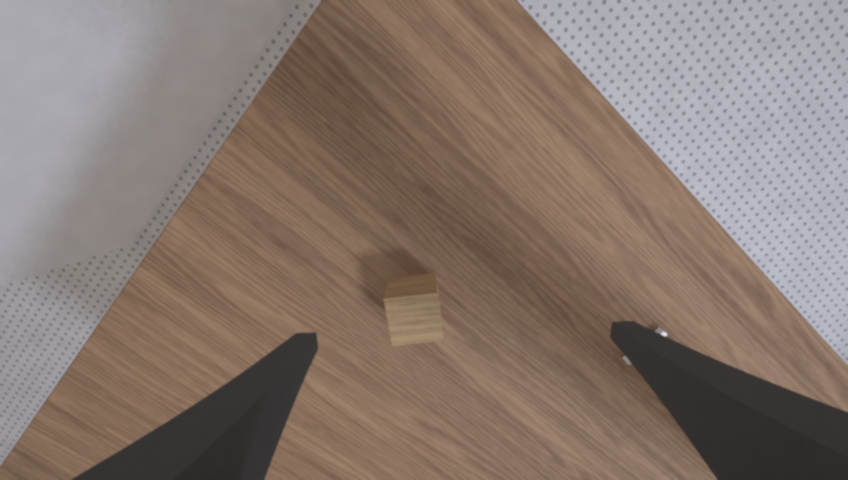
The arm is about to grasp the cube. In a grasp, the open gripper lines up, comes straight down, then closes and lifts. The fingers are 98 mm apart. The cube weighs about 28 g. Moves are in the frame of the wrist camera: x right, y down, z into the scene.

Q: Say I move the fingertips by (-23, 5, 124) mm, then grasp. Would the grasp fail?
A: No.
